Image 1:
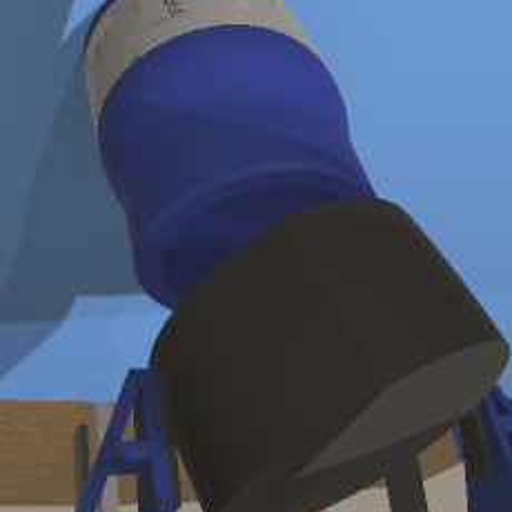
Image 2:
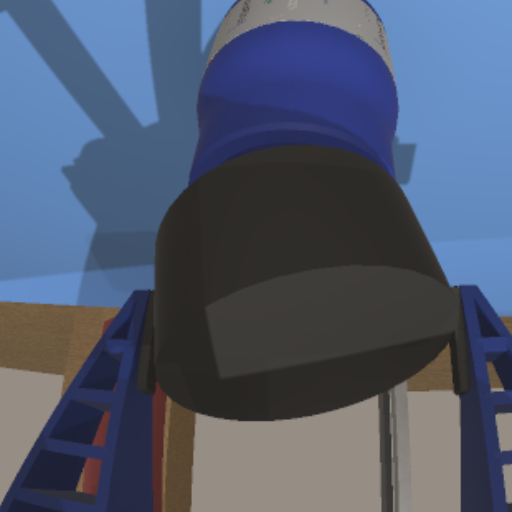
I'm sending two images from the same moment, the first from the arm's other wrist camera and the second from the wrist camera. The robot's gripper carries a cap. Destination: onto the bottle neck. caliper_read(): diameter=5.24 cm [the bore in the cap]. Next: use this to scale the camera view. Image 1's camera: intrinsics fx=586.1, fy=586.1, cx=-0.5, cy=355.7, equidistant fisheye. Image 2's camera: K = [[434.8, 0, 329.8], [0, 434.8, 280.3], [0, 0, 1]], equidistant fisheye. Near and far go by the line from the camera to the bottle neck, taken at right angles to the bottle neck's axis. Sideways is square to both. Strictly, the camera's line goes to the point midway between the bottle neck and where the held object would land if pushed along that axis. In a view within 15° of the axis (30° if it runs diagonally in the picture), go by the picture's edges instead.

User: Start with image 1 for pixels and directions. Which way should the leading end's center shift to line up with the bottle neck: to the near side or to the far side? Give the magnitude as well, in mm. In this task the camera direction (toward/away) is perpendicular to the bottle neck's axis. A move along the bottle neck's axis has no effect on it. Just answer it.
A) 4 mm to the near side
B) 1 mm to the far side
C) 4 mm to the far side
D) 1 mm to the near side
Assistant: C
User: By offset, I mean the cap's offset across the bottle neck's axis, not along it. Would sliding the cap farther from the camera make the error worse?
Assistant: No
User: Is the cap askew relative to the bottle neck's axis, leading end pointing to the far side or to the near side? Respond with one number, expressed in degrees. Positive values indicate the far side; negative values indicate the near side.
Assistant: 1
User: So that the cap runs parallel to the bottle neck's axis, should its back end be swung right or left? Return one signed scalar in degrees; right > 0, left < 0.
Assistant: -16
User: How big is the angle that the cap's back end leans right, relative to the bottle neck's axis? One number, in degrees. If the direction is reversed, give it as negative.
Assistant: 16
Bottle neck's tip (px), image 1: [263, 257]
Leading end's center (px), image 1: [291, 320]
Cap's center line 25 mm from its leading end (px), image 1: [362, 442]
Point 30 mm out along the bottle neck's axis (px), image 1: [299, 403]
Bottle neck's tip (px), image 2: [291, 202]
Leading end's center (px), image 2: [286, 251]
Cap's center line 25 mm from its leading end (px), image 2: [310, 354]
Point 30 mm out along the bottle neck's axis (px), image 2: [286, 319]
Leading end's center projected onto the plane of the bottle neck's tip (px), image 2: [289, 192]
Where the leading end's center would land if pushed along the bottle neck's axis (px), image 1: [269, 244]
